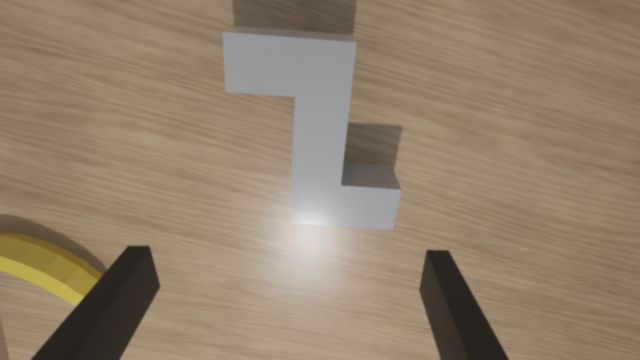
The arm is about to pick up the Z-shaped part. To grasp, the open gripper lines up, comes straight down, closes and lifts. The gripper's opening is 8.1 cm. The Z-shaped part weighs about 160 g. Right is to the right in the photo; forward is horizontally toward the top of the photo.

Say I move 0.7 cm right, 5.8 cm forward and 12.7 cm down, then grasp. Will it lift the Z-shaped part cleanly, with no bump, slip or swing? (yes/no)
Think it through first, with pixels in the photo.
Open fingertips: [243, 24] and [393, 26]
Their height above the table: 0.9 cm
Way in: a finger hits the Z-shaped part at [234, 46].
Answer: no
